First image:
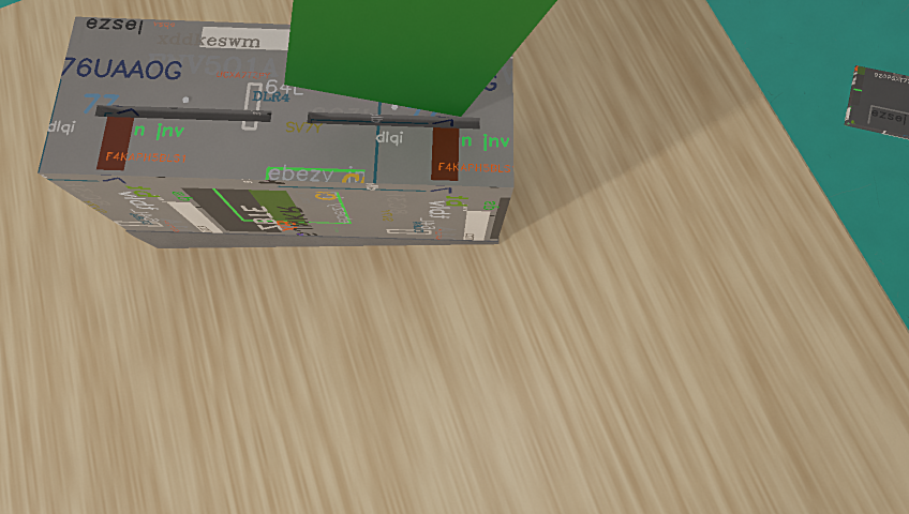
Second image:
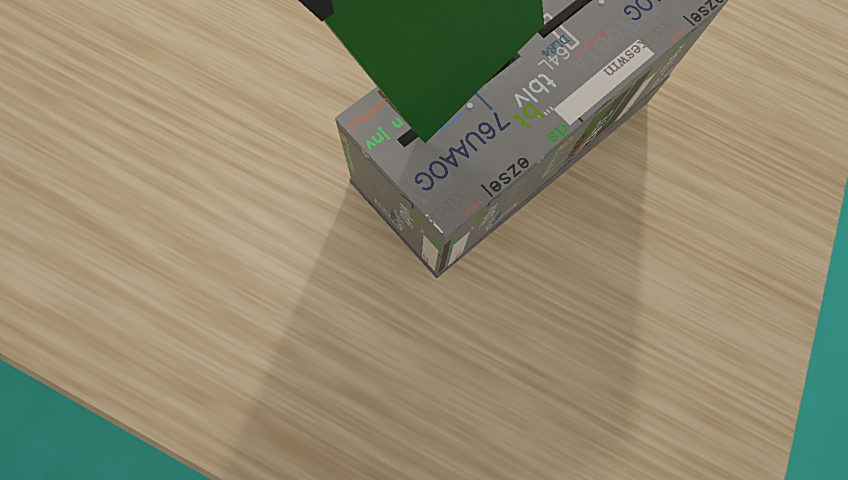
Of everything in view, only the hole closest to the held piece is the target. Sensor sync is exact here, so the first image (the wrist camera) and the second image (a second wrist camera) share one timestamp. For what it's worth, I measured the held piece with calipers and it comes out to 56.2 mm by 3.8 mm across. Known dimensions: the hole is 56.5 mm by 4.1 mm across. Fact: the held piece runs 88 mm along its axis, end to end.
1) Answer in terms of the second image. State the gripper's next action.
Swing the held piece's tail end 15° right and 11° away from the camera, pivoting on its tip. Move the held piece 5.8 mm left and 1.8 mm towards the camera. Then push it straight in.
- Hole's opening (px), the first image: [394, 120]
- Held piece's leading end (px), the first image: [377, 96]
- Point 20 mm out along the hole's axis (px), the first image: [389, 86]
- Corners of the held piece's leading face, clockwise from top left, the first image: [285, 73], [461, 106], [460, 117], [284, 85]
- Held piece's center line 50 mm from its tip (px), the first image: [418, 5]
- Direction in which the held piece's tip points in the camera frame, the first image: [-0.32, 0.17, 0.93]
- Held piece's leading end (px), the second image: [480, 81]
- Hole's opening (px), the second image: [460, 96]
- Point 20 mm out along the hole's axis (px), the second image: [466, 63]
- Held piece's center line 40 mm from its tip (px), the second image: [456, 20]
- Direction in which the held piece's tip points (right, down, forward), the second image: [0.25, 0.15, 0.96]
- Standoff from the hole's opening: 8.6 mm
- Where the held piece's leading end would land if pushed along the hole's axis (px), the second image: [477, 95]
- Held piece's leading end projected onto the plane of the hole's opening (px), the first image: [379, 110]

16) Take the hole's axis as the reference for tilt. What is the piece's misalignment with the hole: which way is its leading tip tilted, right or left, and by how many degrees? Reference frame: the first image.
Left, 16 degrees

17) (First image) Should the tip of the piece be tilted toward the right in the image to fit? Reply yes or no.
yes
